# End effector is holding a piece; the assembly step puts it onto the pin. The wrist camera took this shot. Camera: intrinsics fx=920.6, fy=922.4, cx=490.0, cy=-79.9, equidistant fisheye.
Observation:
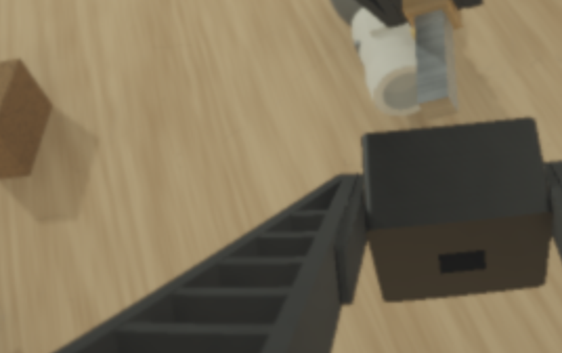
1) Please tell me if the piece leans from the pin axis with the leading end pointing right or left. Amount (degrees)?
left, 2°

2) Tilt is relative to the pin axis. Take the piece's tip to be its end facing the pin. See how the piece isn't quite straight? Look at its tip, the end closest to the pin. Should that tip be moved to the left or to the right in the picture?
Right

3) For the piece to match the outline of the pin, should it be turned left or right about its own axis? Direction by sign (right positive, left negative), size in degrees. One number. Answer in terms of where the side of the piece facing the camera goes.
-17

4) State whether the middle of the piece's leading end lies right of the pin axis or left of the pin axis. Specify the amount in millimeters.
right, 1.7 mm

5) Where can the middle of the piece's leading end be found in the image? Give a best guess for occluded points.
x=451, y=169

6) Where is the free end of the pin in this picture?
x=438, y=108

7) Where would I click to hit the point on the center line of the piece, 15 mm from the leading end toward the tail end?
x=460, y=241

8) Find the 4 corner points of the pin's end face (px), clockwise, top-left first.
x=417, y=103, x=448, y=96, x=458, y=113, x=428, y=120

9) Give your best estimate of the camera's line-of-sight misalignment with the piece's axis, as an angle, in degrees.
59°

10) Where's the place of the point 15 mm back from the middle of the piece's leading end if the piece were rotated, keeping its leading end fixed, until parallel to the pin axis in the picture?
x=456, y=242

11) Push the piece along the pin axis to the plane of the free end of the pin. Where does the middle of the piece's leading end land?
x=447, y=106
